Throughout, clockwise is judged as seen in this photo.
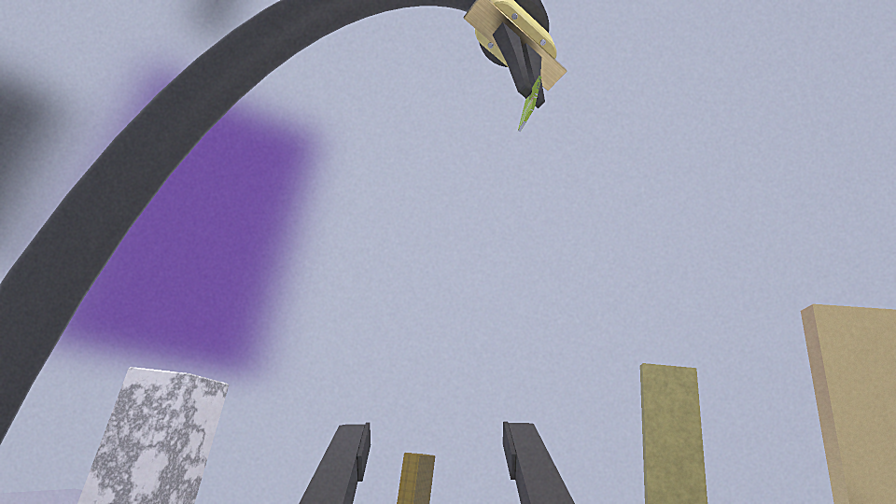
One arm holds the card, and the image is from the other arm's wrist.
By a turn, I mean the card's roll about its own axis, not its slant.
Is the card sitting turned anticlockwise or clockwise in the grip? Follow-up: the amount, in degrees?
Anticlockwise, 21.1°
